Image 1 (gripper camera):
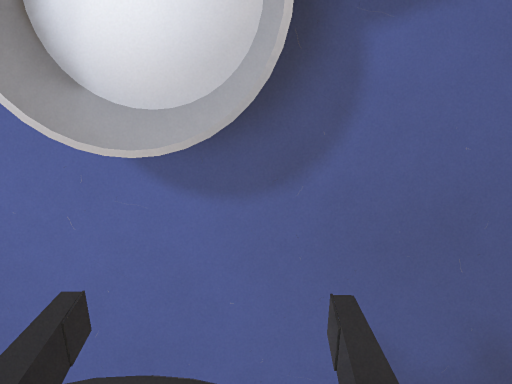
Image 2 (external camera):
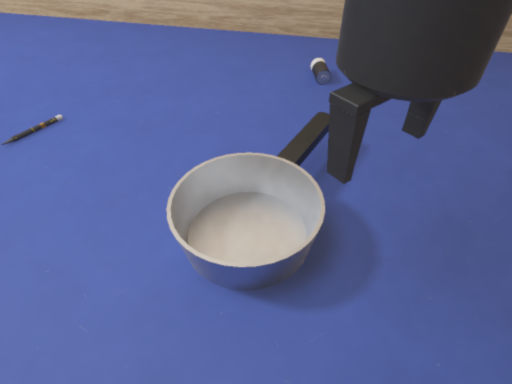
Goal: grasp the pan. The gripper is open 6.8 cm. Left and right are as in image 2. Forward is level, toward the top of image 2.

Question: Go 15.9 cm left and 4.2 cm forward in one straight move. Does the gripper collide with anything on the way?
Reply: No
